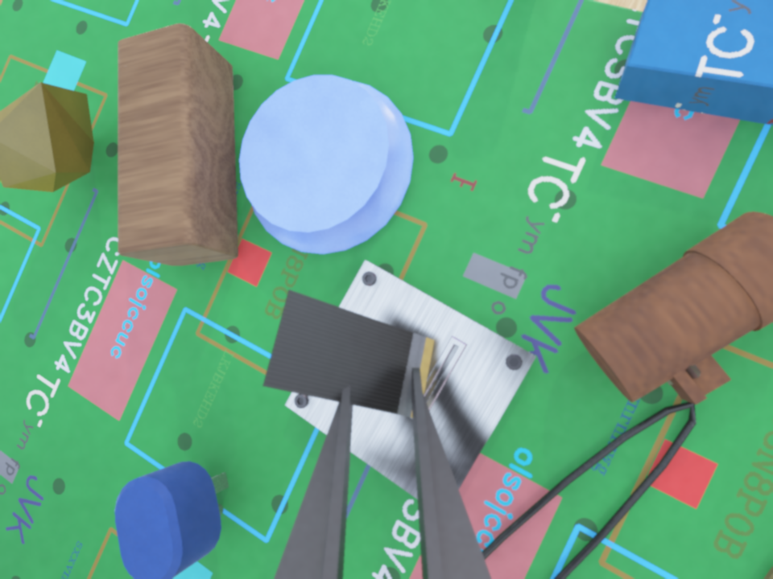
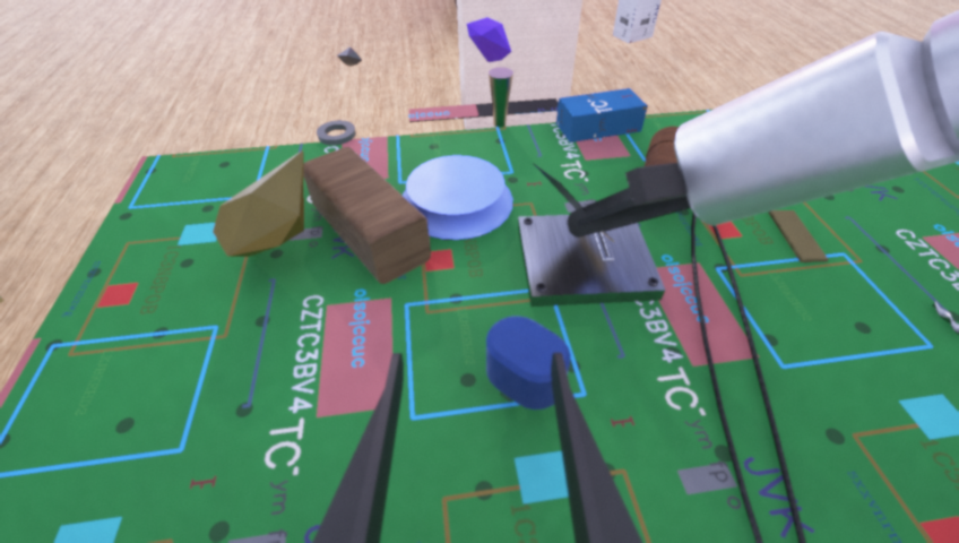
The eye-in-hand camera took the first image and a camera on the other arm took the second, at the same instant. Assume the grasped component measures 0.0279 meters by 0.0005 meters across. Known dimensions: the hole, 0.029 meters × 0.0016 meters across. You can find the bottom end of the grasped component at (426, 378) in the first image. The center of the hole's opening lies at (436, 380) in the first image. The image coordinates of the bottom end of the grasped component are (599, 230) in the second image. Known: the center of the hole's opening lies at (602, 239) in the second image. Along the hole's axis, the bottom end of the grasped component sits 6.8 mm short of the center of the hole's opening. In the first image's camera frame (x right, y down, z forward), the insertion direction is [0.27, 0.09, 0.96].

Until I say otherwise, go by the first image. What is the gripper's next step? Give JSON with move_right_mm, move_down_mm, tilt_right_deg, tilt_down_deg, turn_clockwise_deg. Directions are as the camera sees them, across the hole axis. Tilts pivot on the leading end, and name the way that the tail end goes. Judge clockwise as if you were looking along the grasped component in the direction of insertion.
{"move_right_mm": 2.2, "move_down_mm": 1.1, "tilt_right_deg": 35, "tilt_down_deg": 15, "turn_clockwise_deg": 25}

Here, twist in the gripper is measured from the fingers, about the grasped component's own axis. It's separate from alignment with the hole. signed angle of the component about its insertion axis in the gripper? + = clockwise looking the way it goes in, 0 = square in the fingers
+19°
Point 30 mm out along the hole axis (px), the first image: (419, 389)
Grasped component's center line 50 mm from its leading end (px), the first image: (302, 344)
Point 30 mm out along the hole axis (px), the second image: (611, 198)
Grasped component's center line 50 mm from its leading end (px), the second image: (554, 182)
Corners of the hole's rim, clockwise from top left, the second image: (595, 223), (597, 223), (609, 256), (606, 256)
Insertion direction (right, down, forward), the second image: [0.01, 0.69, 0.73]
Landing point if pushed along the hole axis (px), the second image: (597, 239)
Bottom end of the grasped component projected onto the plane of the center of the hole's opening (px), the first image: (430, 377)
